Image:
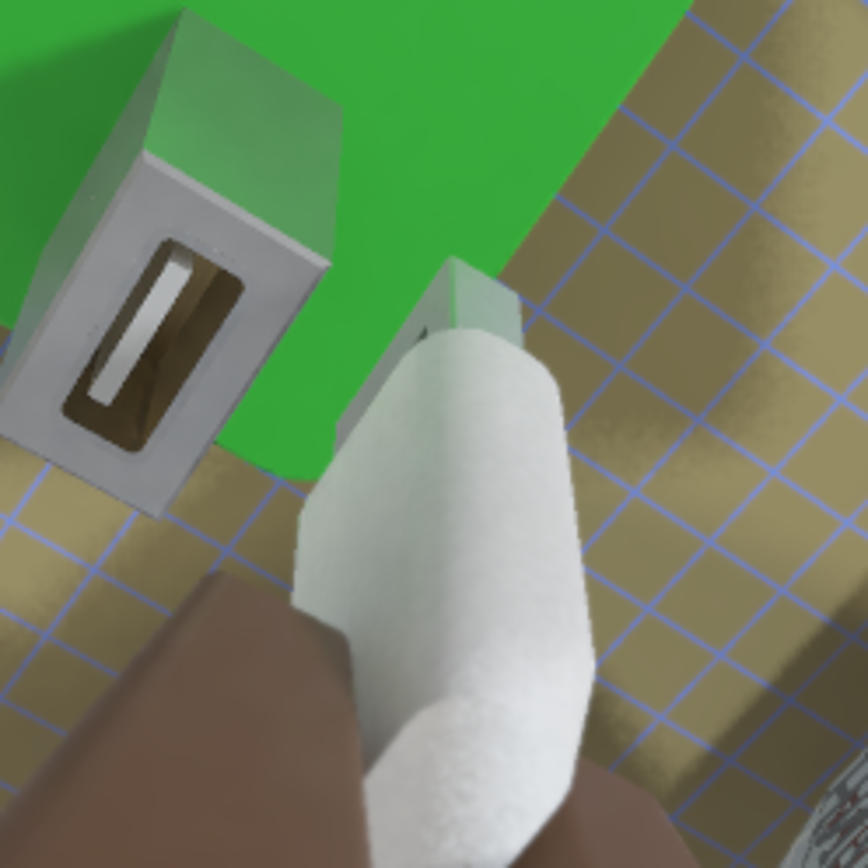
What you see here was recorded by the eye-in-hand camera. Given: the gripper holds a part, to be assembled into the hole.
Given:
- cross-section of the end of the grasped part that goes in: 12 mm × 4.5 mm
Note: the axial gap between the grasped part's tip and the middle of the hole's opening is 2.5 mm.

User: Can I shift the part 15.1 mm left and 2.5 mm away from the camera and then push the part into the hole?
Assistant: Yes. It's already straight, so go ahead.
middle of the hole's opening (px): (151, 349)
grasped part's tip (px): (425, 361)
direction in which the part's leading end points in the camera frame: [0.00, -0.58, 0.81]
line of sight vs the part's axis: 25°
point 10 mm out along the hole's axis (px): (132, 431)
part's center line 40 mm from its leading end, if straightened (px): (431, 802)
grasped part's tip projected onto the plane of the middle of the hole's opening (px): (425, 341)
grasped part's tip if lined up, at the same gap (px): (146, 369)
